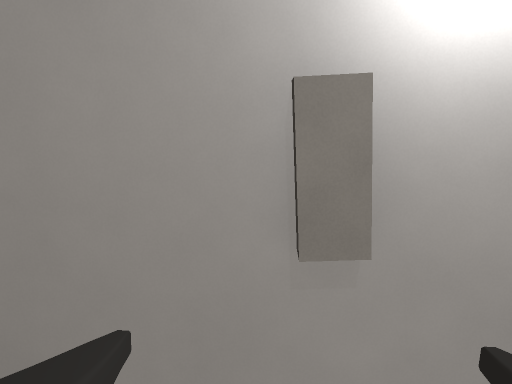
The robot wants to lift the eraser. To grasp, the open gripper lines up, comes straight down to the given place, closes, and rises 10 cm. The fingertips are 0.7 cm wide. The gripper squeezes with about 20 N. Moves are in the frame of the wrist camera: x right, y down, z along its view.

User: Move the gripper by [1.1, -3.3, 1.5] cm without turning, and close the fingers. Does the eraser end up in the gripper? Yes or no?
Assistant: No

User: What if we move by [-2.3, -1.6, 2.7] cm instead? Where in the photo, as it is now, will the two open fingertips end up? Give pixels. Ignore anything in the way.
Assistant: [87, 262] and [362, 273]

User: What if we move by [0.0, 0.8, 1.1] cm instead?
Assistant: [142, 353] and [458, 368]
